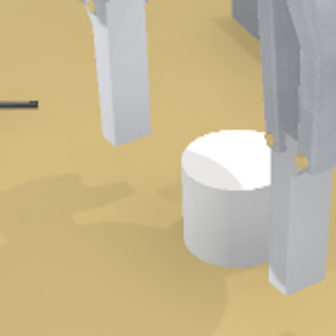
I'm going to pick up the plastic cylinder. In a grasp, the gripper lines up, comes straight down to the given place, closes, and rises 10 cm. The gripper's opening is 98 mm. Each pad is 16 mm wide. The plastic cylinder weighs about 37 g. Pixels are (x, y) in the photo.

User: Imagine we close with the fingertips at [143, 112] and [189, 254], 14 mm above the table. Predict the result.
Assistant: A finger catches its edge, and pushes it aside.
